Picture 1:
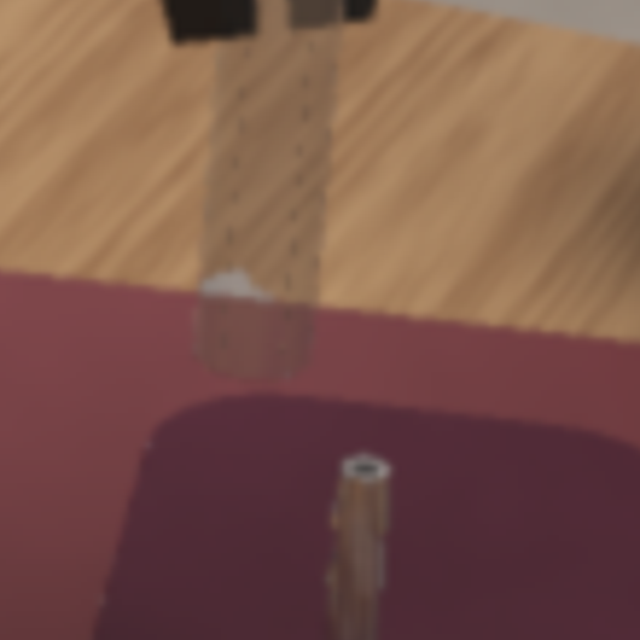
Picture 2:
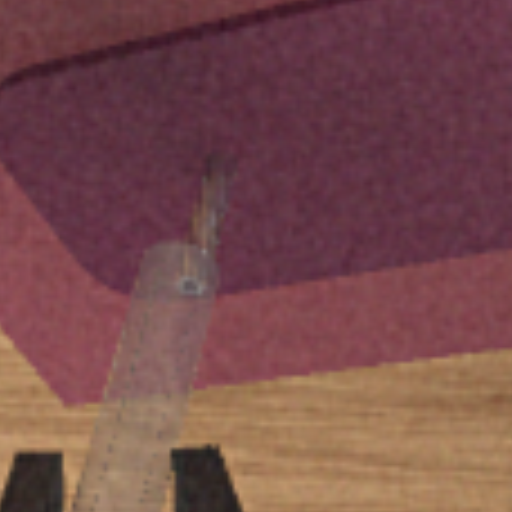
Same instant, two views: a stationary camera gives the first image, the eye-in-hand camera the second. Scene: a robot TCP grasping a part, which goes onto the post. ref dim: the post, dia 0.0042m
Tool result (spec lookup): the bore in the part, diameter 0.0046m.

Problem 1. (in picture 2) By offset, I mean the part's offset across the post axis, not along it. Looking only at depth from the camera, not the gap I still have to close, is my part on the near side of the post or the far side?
It's on the near side.
